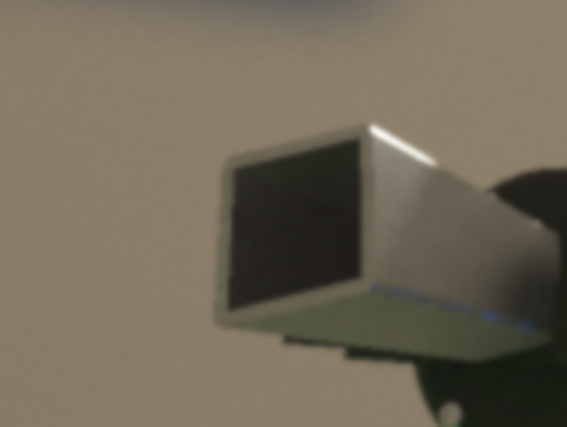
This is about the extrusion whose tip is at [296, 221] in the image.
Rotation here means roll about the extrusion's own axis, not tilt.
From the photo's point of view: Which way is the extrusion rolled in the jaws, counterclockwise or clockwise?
counterclockwise
